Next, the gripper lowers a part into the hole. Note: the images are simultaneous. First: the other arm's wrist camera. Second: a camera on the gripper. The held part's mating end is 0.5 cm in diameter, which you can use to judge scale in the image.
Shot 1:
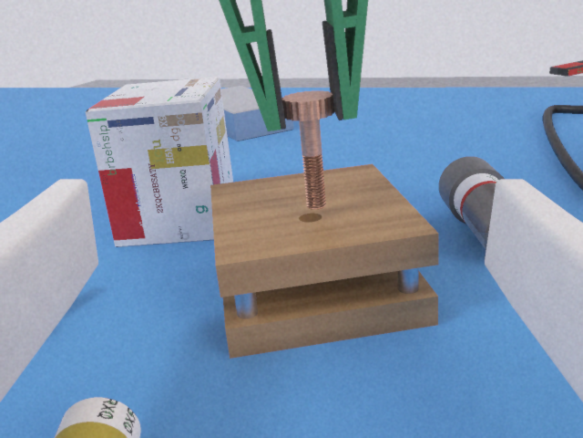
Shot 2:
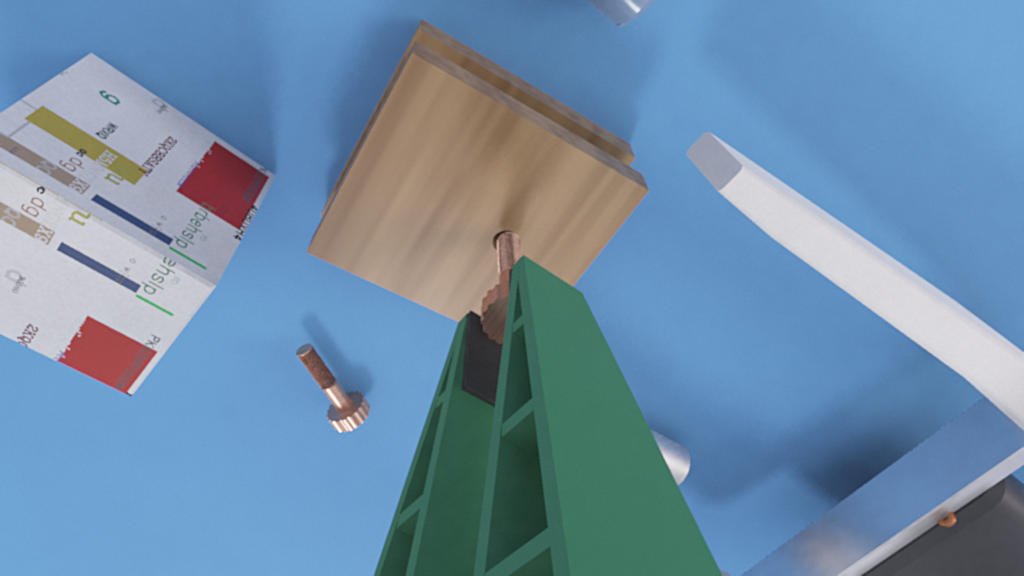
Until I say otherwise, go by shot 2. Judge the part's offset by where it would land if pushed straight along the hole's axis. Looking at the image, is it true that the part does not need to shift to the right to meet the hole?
Yes
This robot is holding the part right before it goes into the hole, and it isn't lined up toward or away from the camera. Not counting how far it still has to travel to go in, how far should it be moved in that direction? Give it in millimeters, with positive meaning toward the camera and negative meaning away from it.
-2 mm
